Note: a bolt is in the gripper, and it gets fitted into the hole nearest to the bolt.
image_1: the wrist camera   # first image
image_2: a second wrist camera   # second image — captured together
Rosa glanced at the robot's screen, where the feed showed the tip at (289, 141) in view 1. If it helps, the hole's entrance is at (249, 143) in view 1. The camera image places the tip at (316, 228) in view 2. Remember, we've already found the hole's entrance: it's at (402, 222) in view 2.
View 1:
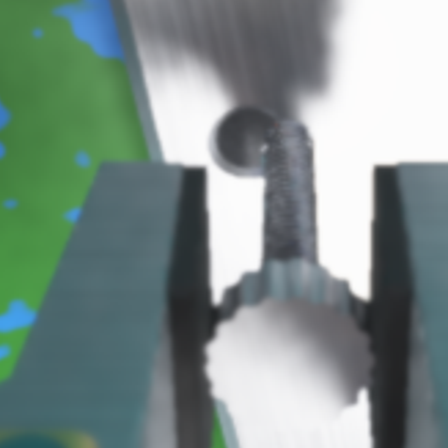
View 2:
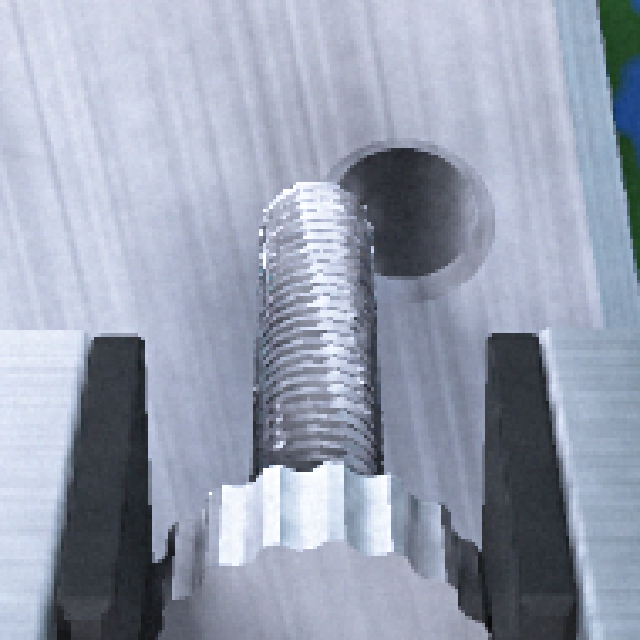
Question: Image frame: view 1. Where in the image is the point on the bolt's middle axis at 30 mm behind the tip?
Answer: (290, 345)
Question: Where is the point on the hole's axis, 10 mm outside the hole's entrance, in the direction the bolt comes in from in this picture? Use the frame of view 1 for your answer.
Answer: (251, 200)
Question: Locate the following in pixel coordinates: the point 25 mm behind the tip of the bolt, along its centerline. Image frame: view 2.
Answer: (317, 563)
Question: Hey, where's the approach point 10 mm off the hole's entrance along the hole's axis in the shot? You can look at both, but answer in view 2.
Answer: (399, 338)
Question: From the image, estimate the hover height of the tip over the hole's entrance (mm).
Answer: 0.2 mm
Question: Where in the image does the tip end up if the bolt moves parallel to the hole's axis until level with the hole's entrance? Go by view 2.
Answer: (316, 226)
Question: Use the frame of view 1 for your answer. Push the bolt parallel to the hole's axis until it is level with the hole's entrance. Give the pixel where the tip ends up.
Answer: (289, 140)
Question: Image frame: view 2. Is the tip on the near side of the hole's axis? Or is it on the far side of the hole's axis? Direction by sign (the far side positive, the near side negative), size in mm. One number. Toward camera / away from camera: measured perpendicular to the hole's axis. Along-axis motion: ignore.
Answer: 0.4
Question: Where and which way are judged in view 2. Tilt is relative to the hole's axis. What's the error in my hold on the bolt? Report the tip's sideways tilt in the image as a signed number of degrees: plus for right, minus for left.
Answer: -2°
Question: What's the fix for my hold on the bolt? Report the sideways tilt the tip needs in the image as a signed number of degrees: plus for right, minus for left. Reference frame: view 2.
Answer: 2°
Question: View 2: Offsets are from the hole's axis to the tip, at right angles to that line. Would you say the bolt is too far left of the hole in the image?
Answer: Yes
